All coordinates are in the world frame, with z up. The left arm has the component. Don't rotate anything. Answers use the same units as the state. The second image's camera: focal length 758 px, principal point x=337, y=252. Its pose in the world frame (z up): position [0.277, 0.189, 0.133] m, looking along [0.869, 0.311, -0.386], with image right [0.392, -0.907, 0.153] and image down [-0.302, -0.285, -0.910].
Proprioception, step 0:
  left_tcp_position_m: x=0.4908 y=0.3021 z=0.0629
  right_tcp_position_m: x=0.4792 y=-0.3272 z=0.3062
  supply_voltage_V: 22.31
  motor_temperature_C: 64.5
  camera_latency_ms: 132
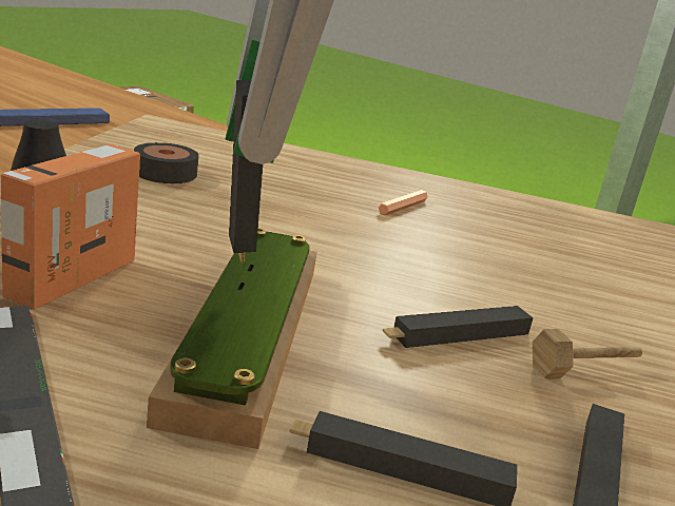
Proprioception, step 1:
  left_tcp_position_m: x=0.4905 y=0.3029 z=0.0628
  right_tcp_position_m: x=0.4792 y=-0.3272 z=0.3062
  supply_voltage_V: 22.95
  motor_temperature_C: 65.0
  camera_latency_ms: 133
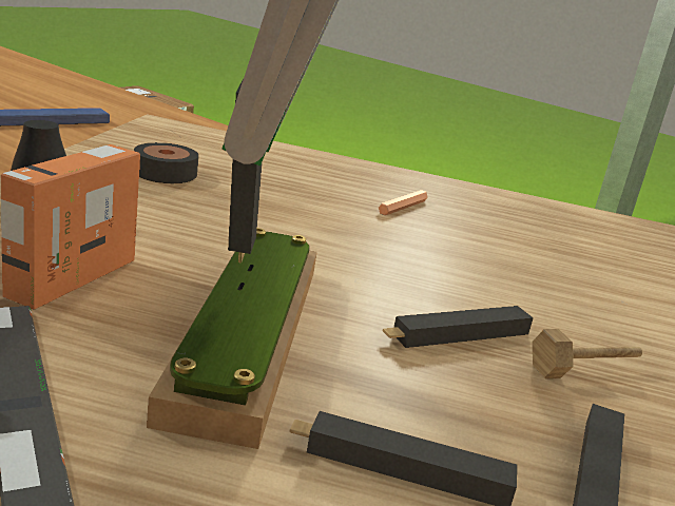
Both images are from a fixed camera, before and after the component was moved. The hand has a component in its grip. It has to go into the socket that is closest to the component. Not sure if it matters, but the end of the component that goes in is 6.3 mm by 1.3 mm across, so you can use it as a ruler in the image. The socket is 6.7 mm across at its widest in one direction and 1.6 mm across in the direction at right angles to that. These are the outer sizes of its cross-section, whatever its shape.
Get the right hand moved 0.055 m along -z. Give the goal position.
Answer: x=0.4792 y=-0.3272 z=0.2512
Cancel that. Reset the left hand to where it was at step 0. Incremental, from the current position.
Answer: x=0.0003 y=-0.0008 z=0.0001
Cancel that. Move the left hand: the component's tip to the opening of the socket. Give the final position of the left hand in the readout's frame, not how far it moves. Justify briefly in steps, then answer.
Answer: Now at x=0.4905 y=0.3029 z=0.0628
Move by x=-0.0001 y=-0.0013 z=-0.0111
x: 0.4905 - 0.0001 = 0.4904
y: 0.3029 - 0.0013 = 0.3016
z: 0.0628 - 0.0111 = 0.0517
Answer: x=0.4904 y=0.3016 z=0.0517
